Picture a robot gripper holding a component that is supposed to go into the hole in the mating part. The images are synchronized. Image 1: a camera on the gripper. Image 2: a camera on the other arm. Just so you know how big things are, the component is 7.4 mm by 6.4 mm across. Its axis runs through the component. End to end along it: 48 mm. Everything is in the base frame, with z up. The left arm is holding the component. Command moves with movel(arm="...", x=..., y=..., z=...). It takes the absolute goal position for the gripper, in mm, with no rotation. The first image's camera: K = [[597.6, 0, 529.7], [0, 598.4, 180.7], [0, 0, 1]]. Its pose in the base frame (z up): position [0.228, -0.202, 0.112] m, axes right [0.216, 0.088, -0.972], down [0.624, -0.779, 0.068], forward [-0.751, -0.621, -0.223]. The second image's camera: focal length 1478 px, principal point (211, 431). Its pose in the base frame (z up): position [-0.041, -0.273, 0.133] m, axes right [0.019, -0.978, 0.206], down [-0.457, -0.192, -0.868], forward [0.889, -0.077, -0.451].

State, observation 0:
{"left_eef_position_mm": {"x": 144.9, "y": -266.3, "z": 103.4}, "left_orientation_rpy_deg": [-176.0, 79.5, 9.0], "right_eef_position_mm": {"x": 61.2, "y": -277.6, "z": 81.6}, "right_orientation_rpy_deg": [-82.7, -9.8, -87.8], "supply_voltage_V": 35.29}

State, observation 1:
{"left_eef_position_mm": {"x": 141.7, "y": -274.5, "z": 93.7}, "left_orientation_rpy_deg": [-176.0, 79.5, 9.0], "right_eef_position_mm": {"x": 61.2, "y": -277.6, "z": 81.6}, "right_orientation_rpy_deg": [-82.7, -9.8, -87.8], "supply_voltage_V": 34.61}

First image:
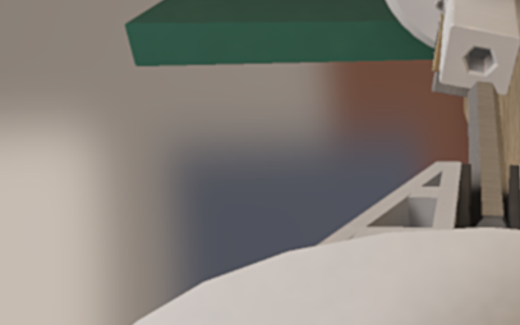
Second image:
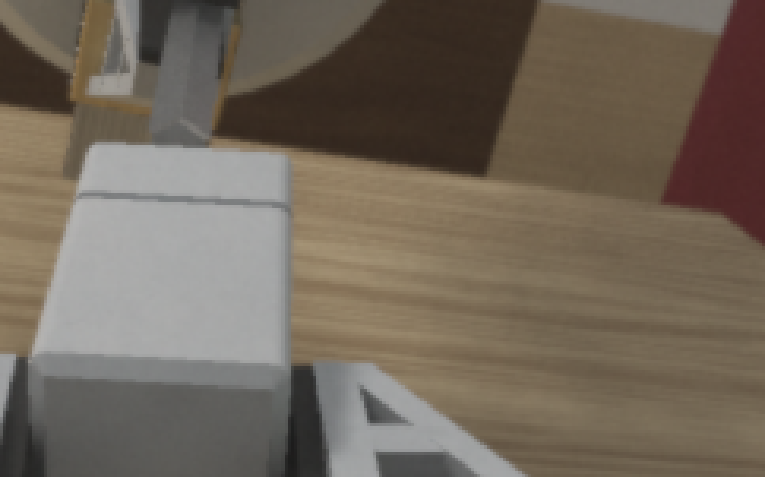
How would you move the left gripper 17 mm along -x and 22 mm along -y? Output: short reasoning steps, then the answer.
Now at {"x": 141.7, "y": -274.5, "z": 93.7}
Move by {"x": -17.0, "y": -22.0, "z": 0.0}
x: 141.7 - 17.0 = 124.7
y: -274.5 - 22.0 = -296.5
z: 93.7 + 0.0 = 93.7
=> movel(arm="left", x=124.7, y=-296.5, z=93.7)
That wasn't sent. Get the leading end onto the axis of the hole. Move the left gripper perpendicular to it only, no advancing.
movel(arm="left", x=141.7, y=-276.7, z=94.0)
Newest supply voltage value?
34.61 V
